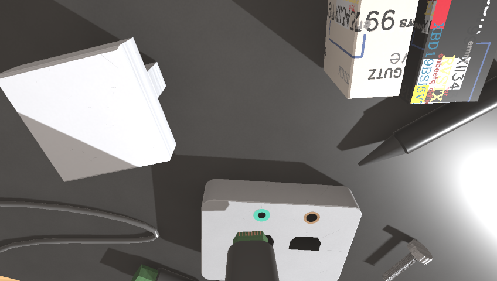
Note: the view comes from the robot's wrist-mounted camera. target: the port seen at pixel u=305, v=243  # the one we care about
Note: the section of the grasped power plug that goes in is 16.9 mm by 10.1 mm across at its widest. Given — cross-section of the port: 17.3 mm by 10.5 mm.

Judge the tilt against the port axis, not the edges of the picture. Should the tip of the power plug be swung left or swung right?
It should be swung right.

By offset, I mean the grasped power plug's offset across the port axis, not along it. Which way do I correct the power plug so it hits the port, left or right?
right

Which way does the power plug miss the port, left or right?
left

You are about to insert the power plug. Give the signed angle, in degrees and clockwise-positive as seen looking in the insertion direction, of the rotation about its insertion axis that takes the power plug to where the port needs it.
+6°

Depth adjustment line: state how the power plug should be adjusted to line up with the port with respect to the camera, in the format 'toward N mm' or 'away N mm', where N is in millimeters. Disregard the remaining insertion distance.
away 21 mm

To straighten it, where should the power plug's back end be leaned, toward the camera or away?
It should be leaned away from the camera.

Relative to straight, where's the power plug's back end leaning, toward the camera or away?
It's leaning toward the camera.
